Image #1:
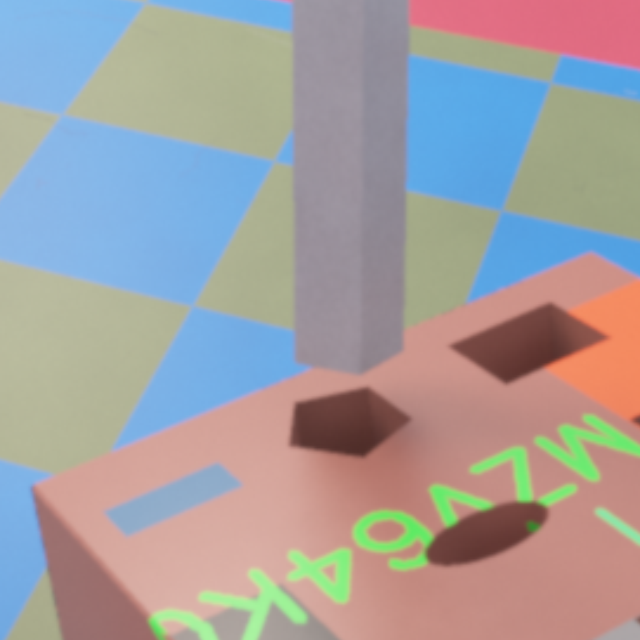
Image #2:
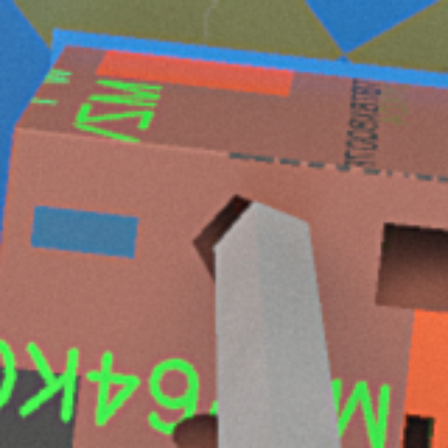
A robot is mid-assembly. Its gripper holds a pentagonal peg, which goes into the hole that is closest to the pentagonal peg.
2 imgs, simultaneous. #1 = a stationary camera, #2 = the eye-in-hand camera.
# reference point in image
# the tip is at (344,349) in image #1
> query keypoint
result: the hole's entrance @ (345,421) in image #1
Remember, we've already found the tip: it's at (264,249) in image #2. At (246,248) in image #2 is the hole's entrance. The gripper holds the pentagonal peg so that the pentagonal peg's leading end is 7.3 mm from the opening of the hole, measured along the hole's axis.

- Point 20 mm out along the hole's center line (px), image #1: (329,275)
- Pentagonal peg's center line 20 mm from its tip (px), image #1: (345,193)
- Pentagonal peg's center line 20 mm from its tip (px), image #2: (270,318)
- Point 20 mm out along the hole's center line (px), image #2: (231,316)
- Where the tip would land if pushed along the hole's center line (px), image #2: (269,227)
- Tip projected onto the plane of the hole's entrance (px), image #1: (350,401)

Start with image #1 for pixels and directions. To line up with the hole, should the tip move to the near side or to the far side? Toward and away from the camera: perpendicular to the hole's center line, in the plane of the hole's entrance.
Near side

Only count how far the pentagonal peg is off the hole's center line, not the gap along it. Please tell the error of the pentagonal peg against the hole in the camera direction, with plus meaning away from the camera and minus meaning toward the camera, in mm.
+4.4 mm

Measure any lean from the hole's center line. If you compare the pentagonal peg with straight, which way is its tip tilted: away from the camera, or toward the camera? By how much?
Toward the camera, 5 degrees

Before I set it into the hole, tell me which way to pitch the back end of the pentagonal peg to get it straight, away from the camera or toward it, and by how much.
Toward the camera by 5°

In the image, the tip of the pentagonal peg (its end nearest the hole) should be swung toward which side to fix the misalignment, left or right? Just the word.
right

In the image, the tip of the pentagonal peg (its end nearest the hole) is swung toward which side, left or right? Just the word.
left
